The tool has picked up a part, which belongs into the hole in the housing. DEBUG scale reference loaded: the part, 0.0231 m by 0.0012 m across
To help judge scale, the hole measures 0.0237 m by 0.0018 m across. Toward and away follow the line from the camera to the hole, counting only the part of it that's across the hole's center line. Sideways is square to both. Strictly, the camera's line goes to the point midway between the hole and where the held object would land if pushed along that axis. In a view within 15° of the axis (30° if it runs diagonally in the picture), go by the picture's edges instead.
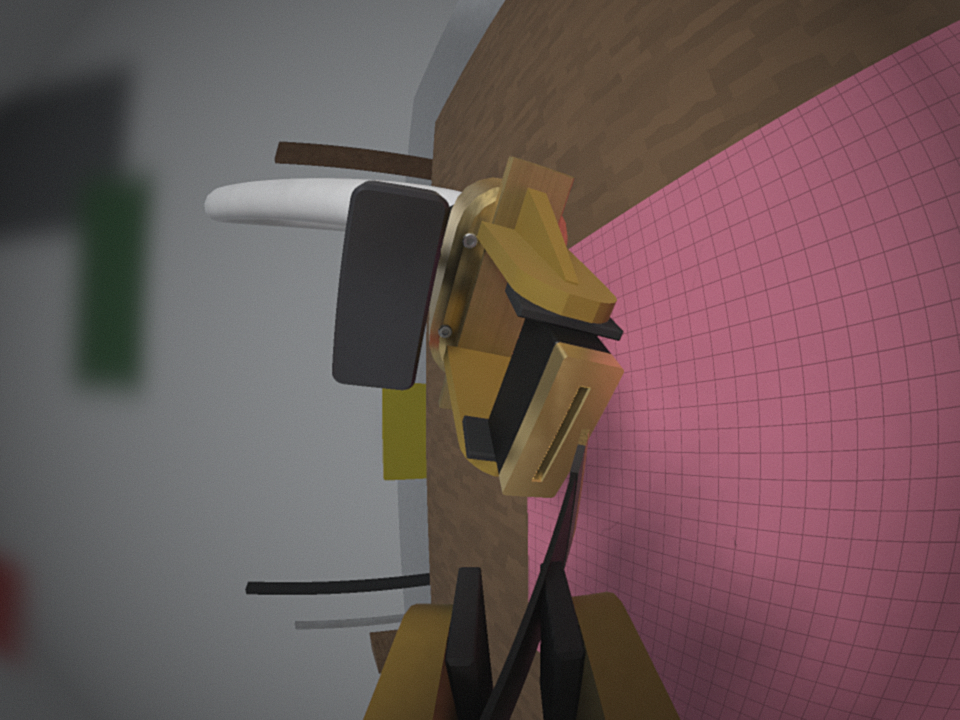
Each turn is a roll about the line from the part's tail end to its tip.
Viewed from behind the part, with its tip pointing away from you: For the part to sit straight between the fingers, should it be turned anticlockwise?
yes
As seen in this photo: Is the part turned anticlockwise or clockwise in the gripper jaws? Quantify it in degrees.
clockwise, 2°
